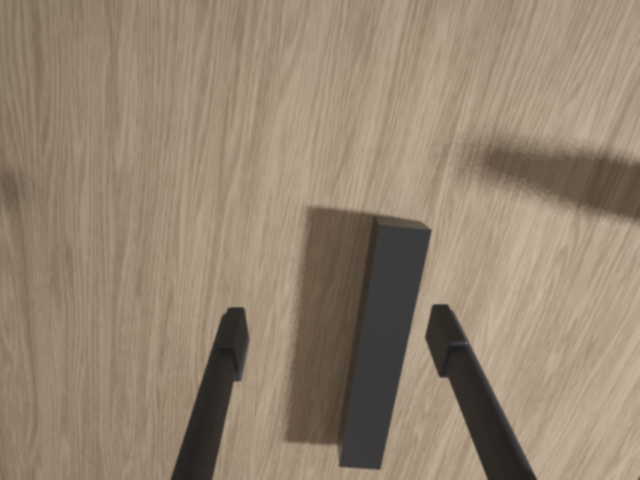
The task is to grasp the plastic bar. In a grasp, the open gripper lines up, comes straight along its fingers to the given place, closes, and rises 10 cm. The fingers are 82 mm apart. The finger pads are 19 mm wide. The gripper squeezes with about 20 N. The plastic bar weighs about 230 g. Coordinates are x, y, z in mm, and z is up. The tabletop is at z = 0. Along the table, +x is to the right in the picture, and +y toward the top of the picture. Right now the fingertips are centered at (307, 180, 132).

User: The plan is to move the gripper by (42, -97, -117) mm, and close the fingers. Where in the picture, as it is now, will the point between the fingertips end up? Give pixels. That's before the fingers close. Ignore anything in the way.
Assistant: (375, 351)

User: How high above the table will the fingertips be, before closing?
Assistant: 15 mm

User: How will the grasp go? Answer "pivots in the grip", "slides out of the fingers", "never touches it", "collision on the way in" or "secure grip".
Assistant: secure grip

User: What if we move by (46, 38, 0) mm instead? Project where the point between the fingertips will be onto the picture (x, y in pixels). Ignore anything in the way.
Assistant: (448, 241)

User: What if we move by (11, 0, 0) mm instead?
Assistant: (362, 322)

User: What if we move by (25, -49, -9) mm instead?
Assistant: (383, 396)

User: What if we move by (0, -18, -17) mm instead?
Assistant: (335, 336)
